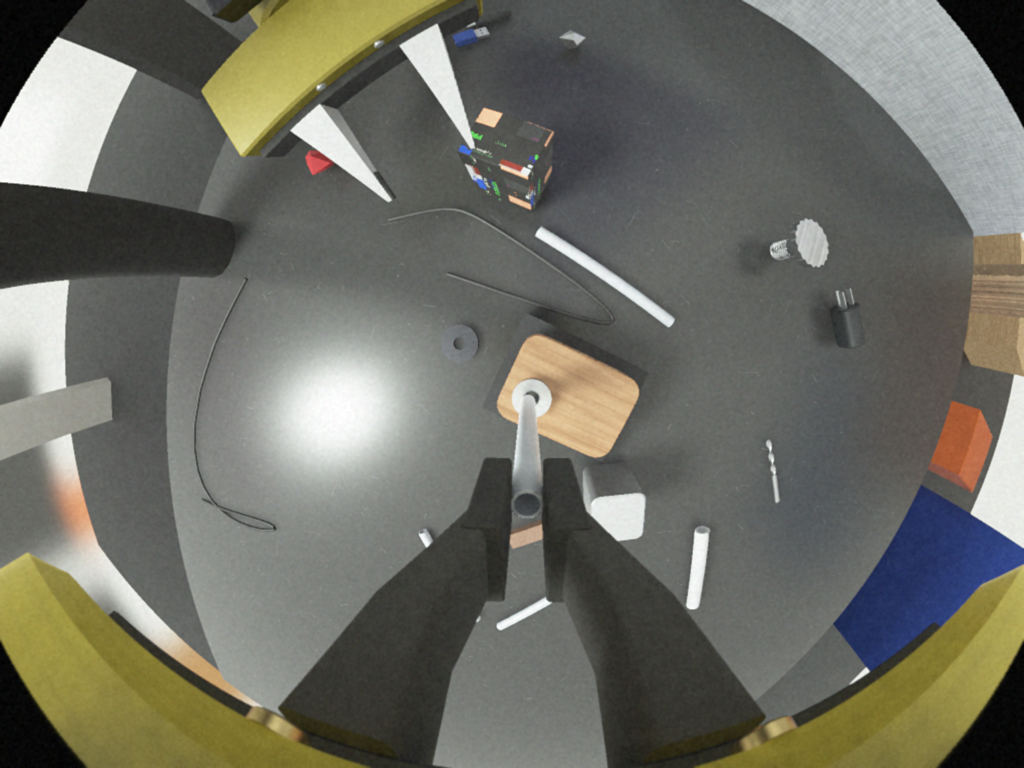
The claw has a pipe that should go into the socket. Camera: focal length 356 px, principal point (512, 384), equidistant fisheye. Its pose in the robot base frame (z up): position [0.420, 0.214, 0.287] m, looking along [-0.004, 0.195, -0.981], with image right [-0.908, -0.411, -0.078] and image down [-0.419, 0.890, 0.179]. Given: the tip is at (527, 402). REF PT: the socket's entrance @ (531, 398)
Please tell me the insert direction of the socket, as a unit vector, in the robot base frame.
[0.00, 0.00, -1.00]
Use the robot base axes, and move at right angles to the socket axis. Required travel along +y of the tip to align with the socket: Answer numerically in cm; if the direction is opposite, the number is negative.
-0.02
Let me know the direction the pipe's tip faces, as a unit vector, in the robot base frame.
[0.03, 0.03, -1.00]
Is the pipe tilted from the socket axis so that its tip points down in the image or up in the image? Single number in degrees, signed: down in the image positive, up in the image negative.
0.8
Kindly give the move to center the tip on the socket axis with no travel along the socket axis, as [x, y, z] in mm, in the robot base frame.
[-2.0, -0.2, 0.0]
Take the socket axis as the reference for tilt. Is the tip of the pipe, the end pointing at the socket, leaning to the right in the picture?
No
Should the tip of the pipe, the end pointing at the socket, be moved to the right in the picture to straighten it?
Yes
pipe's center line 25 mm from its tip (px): (527, 412)
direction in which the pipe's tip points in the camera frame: [0.04, -0.17, 0.99]
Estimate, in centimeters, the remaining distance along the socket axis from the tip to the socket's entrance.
Hard to tell from nearly end-on: about 0.00 to 2.10 cm. A side view would settle it.
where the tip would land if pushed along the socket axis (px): (528, 397)
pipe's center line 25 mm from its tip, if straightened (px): (526, 413)
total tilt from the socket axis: 2.1°
